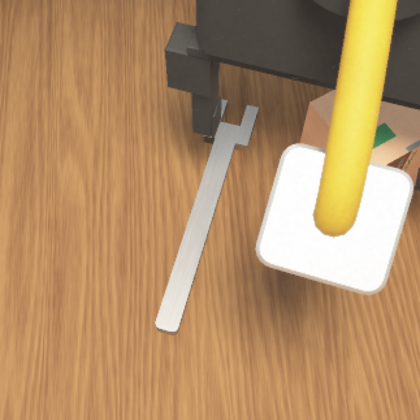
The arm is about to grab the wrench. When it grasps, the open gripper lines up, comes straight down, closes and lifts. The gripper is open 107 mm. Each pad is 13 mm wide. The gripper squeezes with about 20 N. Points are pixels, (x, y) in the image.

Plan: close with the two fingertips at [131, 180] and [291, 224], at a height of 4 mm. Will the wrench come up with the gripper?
Yes.
